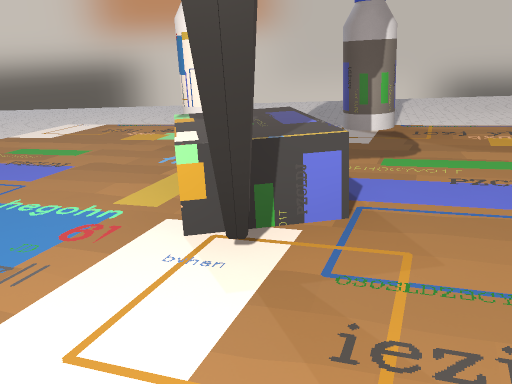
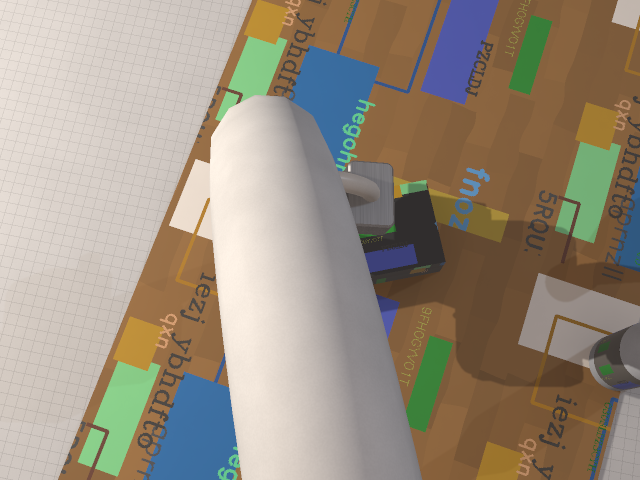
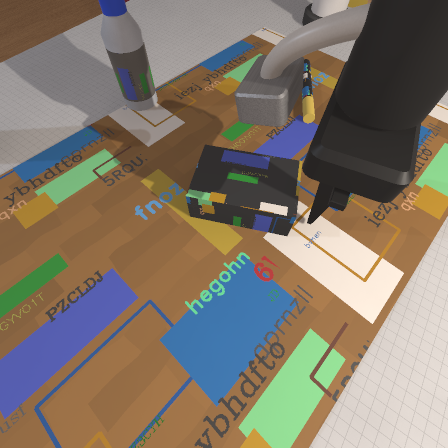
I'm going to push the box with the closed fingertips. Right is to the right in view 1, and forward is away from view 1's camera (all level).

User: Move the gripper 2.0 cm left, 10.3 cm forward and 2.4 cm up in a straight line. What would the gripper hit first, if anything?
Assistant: The box
